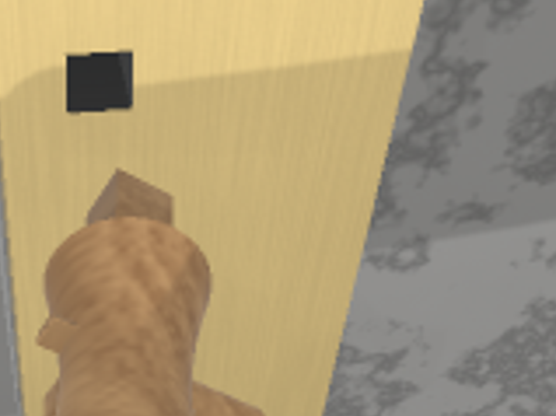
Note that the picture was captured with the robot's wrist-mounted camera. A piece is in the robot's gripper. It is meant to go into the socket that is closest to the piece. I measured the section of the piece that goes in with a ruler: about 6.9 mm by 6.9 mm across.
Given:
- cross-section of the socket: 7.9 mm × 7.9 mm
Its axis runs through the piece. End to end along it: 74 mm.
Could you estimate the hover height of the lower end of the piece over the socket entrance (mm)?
20
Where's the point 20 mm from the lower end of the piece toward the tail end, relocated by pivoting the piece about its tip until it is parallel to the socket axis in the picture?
(159, 336)
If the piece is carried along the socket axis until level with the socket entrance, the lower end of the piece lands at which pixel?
(104, 91)
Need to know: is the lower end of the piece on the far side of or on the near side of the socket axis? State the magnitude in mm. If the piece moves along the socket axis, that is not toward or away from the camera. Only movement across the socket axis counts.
1 mm to the far side
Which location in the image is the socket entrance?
(99, 82)
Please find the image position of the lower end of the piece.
(129, 203)
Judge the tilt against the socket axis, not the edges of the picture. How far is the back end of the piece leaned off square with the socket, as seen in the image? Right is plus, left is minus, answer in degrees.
-8.6°
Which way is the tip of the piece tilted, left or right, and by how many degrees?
Right, 8.6 degrees
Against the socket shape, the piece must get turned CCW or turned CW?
CCW
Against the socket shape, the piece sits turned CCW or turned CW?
CW
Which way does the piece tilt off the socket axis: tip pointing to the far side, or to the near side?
Far side
